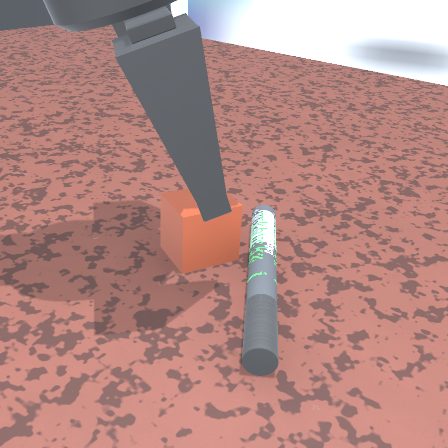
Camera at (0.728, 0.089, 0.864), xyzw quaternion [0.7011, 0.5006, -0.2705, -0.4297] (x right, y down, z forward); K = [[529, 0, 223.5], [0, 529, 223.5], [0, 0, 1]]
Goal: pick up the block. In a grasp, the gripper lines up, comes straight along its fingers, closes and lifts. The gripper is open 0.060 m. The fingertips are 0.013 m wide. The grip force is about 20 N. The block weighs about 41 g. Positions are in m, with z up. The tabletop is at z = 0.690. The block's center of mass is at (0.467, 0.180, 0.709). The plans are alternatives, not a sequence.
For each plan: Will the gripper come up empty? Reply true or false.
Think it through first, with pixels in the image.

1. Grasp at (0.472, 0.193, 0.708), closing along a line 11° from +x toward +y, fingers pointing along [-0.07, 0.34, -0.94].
Open fingertips: (197, 208) and (250, 253)
Their height above the table: 0.018 m
Way in: clear.
The fingers overlap it by 0.023 m from their tips.
Width at the pads: 0.032 m
Once gripped, the pads press on it head-on.
Weight: about 41 g
Center of mass: (200, 226)
The pads can hold that.
Answer: false

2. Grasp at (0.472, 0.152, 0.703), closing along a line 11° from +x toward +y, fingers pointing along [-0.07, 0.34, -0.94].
Open fingertips: (134, 223) and (179, 271)
Their height above the table: 0.013 m
Way in: clear.
Between the pads: nothing. They close 0.003 m to the side of it.
Answer: true

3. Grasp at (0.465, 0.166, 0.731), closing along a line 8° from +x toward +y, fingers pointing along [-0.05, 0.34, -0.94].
Open fingertips: (156, 174) and (200, 216)
Their height above the table: 0.041 m
Way in: clear.
Between the pads: nothing. They close 0.003 m short of it.
Answer: true
